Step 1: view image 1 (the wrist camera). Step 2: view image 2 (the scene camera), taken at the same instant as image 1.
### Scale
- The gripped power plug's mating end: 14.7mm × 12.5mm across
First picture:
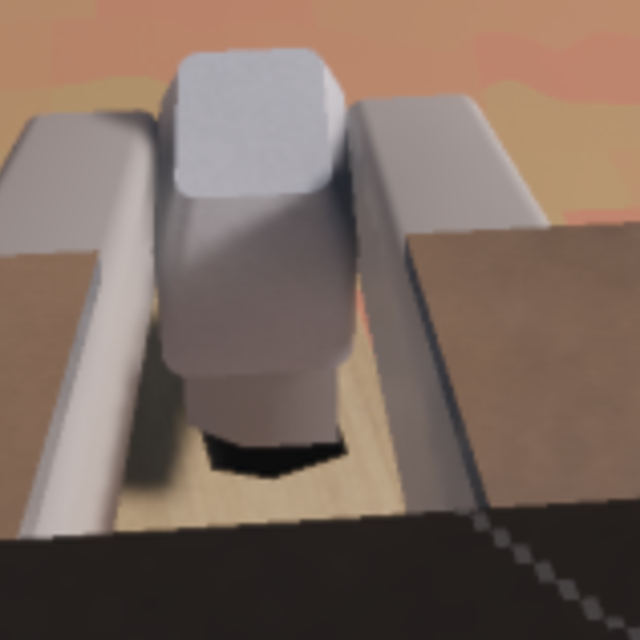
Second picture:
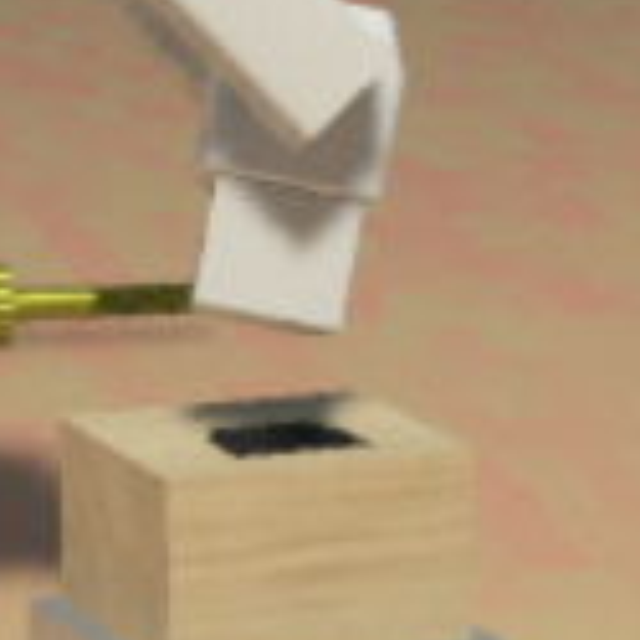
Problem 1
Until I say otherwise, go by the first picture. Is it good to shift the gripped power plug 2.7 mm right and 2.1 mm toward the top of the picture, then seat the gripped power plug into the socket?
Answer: Not yet. Tilt the gripped power plug's rear end 15.5° right and 11.4° toward the bottom of the picture, pivoting on its bottom. Roll it 18.6° counterclockwise, as seen from its rear end. Then make that move, and guide it straight in.

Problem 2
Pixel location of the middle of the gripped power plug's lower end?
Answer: (260, 365)

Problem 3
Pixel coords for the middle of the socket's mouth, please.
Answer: (259, 390)

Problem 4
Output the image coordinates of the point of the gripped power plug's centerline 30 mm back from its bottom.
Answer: (252, 134)

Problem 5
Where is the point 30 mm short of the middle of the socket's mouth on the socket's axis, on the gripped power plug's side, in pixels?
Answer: (351, 255)

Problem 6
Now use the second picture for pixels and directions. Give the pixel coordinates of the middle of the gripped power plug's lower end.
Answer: (260, 321)

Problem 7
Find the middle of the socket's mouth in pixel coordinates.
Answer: (281, 438)

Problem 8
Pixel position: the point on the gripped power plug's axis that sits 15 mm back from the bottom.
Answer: (288, 173)

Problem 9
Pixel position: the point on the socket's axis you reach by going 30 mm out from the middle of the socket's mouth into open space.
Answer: (282, 138)

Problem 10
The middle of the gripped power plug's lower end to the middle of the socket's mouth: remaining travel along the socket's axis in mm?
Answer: 11.3 mm

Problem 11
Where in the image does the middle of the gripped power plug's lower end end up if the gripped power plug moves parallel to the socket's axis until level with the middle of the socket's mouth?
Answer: (260, 432)

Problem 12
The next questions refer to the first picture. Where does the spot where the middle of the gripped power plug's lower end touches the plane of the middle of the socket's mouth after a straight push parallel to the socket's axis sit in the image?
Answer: (229, 411)
